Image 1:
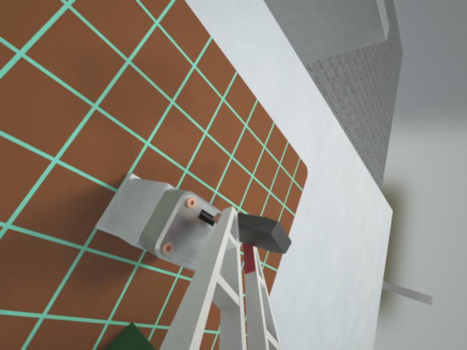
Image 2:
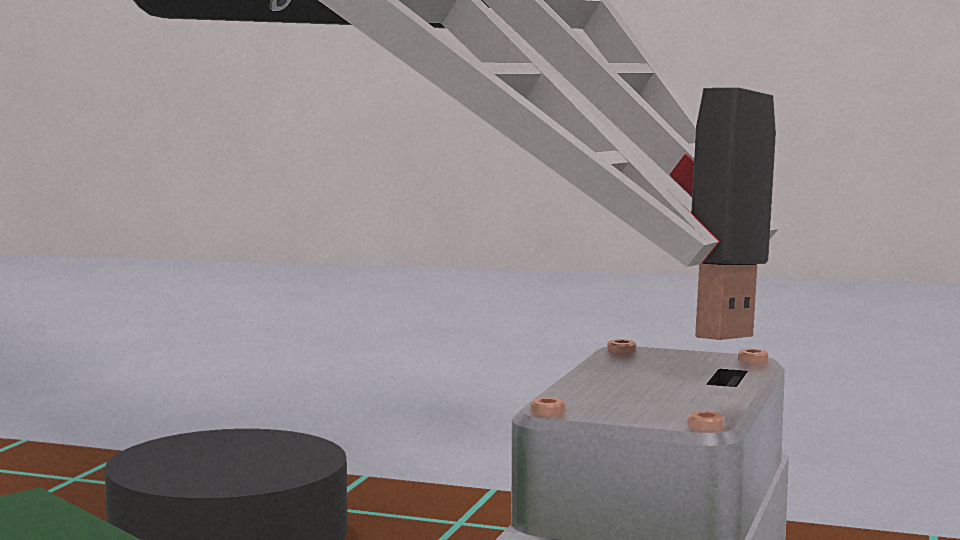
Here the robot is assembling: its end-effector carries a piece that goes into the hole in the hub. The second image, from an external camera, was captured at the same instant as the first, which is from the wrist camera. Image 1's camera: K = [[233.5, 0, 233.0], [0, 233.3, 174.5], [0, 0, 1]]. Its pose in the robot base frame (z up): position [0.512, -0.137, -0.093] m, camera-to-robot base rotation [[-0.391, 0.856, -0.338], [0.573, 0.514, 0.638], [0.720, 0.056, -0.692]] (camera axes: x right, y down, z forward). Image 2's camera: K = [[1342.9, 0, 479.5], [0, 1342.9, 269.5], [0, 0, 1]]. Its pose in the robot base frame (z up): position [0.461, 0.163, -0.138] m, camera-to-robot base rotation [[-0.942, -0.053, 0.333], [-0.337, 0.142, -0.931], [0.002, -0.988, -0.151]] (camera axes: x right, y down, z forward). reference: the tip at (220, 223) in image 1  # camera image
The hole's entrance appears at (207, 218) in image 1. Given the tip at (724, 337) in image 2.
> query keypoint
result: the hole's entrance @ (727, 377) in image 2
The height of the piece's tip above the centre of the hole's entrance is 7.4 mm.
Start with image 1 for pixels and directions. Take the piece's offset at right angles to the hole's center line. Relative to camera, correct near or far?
Near
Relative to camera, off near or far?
Far
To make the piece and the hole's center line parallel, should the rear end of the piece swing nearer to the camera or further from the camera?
further
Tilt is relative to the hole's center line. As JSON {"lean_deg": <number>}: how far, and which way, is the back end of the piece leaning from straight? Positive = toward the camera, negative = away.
{"lean_deg": 6}
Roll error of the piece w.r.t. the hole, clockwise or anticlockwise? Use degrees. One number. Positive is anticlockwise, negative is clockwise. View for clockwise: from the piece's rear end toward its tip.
-18
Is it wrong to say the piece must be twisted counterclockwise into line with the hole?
No
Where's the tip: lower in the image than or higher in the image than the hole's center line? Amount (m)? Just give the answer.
0.001 m lower
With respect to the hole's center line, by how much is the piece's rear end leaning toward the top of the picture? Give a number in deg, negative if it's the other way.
+2
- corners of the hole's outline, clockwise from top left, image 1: (201, 208), (216, 218), (213, 226), (197, 217)
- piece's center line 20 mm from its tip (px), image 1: (247, 229)
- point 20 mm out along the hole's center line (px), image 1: (234, 225)
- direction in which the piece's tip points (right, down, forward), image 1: [-0.65, 0.01, 0.76]
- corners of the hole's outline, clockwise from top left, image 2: (718, 368), (748, 370), (736, 387), (705, 384)
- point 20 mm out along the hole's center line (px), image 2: (731, 256)
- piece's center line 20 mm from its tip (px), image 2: (731, 212)
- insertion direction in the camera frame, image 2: [0.00, 0.99, 0.15]
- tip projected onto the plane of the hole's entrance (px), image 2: (723, 382)
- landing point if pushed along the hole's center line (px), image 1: (211, 220)
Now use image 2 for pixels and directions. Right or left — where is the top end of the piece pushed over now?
It is pushed over to the right.
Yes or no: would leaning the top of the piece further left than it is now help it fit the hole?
yes
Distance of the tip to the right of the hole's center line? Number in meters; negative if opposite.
-0.001
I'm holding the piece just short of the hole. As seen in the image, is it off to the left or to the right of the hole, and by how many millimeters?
To the left, 1 mm
